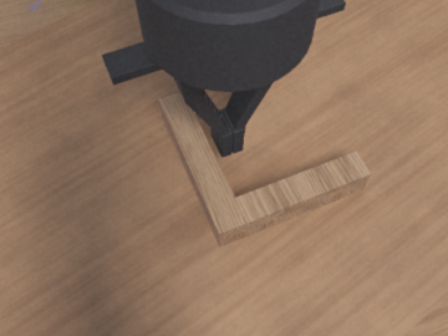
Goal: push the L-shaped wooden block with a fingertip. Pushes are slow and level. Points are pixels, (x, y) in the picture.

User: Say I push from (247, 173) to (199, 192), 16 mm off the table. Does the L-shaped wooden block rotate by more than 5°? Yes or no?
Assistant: No
